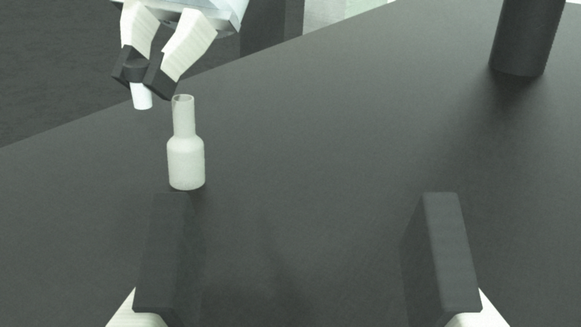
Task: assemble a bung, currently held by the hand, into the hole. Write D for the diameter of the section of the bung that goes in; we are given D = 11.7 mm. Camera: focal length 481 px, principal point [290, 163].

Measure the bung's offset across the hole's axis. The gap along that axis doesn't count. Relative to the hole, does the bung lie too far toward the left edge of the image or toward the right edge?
It lies too far toward the left edge.

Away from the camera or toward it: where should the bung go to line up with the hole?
Away from it
